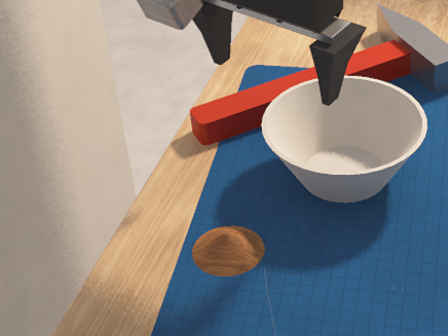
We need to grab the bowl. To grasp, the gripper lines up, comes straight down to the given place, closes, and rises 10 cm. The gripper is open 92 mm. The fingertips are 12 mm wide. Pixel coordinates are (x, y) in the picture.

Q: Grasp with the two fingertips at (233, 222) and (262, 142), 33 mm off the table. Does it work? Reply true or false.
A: false
